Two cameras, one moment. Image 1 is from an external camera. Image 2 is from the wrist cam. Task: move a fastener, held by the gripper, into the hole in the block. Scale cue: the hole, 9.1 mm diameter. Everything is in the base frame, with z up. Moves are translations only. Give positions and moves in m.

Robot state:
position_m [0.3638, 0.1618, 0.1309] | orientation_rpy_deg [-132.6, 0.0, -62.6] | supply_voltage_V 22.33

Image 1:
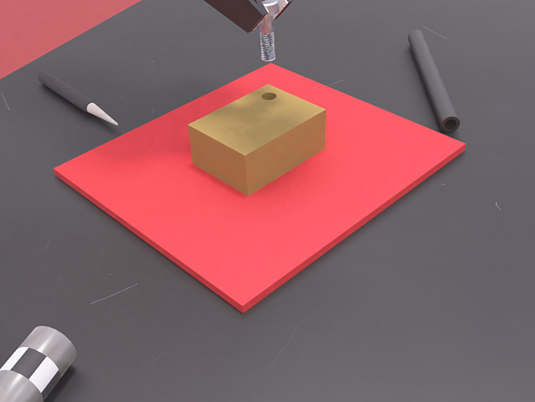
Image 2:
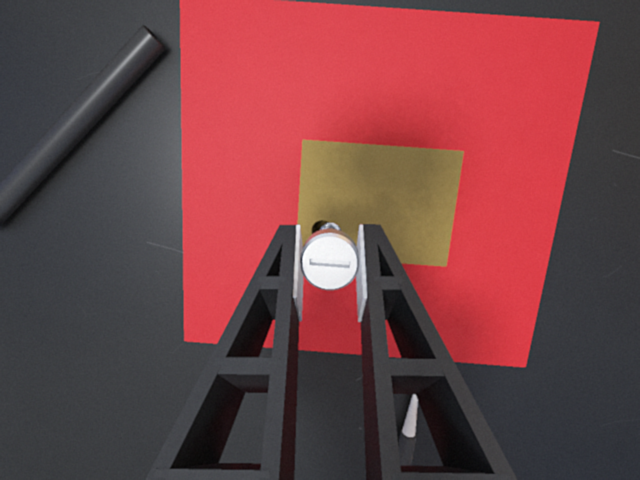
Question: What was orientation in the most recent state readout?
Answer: [-132.6, 0.0, -62.6]
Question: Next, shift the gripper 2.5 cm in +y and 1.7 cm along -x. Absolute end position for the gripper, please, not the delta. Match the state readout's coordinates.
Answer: [0.3468, 0.1868, 0.1309]
